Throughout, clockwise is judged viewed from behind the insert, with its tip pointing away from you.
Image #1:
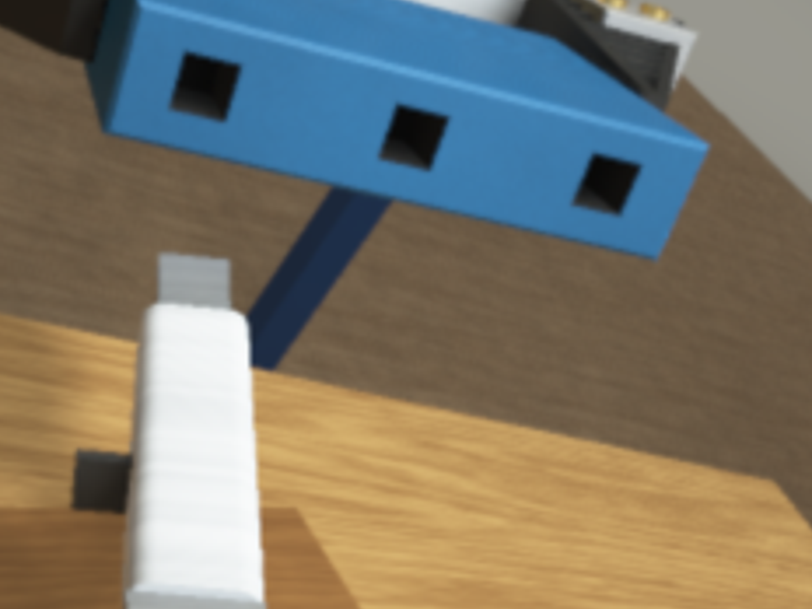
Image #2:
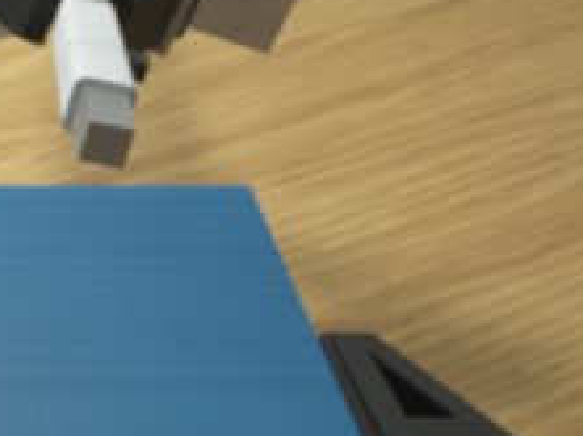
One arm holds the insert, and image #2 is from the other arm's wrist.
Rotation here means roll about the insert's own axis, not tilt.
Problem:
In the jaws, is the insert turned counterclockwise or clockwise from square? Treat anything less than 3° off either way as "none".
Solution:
clockwise

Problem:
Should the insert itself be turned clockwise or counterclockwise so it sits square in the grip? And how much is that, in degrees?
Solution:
counterclockwise, 7.0°
